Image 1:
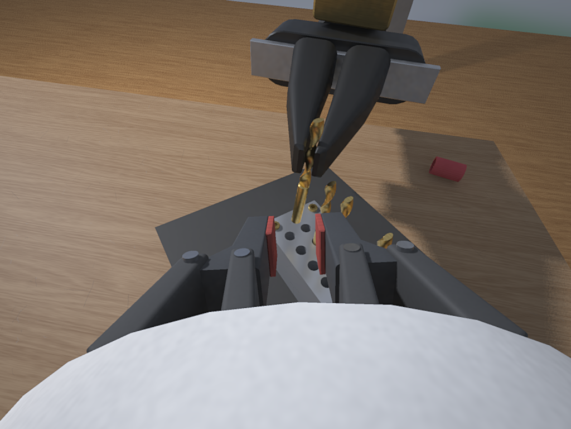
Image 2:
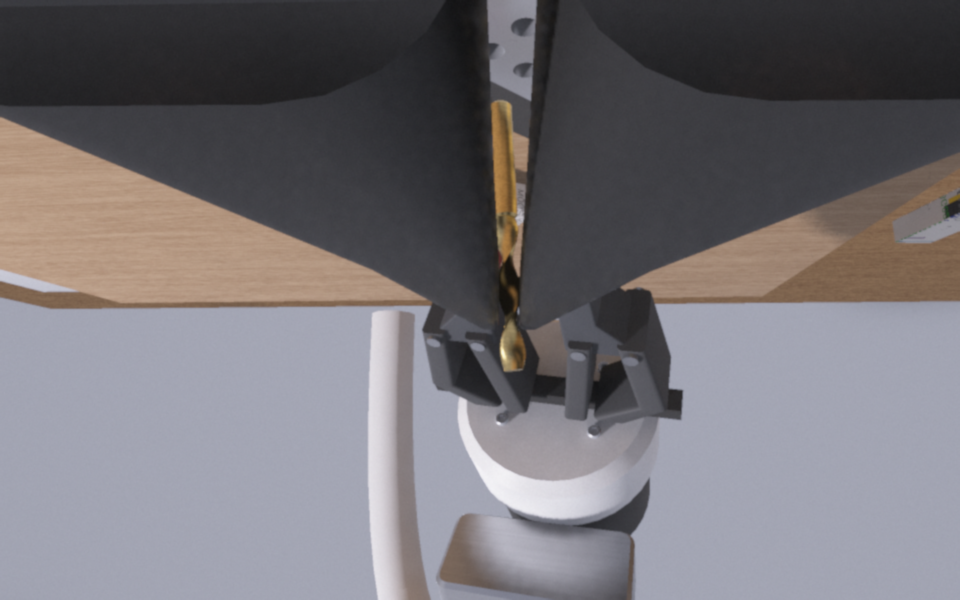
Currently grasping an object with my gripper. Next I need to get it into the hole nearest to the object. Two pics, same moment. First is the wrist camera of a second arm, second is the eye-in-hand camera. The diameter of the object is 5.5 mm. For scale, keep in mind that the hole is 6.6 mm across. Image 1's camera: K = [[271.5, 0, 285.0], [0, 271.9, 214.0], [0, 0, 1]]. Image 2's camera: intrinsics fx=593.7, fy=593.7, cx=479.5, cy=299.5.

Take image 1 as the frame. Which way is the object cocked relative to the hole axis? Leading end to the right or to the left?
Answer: left
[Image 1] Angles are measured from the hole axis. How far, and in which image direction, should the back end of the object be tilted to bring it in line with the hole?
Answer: 3° to the left
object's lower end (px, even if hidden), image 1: (295, 220)
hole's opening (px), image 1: (290, 235)
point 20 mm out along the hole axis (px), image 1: (292, 214)
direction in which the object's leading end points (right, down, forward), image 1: [-0.11, 0.64, 0.76]
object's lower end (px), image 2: (499, 105)
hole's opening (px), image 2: (491, 51)
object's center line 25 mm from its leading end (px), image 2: (505, 206)
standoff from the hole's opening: 14.6 mm
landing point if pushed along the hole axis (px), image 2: (500, 49)
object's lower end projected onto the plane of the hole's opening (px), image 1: (293, 236)
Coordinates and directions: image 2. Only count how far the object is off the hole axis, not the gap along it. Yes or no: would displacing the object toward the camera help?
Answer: No
